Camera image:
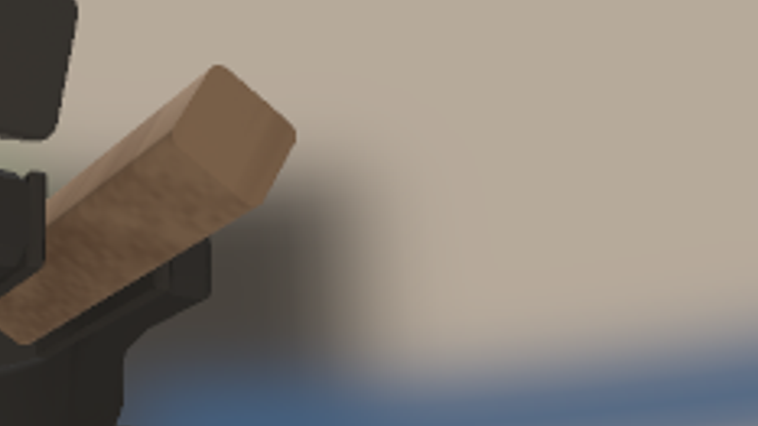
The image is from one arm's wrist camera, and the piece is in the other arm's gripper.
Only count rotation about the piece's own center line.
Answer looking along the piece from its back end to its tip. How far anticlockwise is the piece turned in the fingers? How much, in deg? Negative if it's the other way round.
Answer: 29.8
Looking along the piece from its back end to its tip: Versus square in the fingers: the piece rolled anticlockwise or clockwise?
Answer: Anticlockwise
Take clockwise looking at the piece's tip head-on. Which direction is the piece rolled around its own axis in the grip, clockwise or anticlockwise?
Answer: Clockwise
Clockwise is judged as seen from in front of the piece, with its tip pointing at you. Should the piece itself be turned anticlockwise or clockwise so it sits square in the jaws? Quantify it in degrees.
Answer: Anticlockwise, 29.8°
